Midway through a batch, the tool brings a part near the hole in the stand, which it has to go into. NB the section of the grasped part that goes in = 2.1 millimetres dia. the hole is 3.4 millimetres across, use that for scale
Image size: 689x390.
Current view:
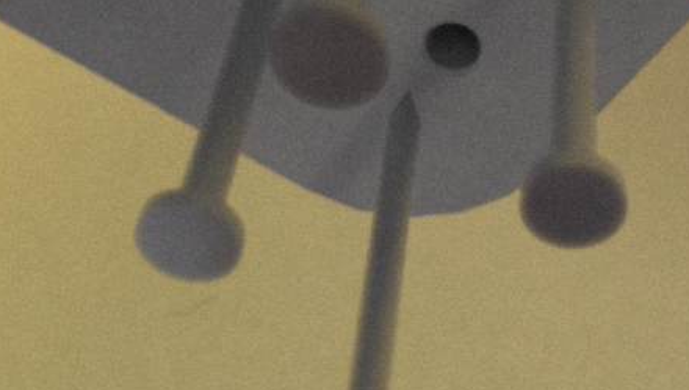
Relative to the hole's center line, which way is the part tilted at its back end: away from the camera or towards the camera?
away
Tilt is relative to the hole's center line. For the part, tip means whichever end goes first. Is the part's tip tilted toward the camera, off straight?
Yes.
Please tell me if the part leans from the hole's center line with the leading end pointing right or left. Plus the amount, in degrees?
0 degrees
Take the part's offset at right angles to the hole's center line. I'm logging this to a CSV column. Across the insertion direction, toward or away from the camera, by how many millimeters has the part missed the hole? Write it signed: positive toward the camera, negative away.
-3.6
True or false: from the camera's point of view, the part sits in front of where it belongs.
False
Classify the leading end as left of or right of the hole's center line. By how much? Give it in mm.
left, 2.4 mm
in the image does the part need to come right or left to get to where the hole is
right
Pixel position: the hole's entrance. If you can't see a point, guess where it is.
(453, 49)
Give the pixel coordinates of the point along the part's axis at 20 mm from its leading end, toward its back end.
(377, 321)
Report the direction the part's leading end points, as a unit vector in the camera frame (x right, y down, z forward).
[0.00, -0.74, 0.67]
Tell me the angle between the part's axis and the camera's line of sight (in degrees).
37 degrees
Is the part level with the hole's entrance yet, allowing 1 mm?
yes
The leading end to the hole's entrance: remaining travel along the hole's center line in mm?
0.2 mm
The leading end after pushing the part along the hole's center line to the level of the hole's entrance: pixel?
(408, 90)
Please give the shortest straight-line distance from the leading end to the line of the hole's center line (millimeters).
4.3 mm
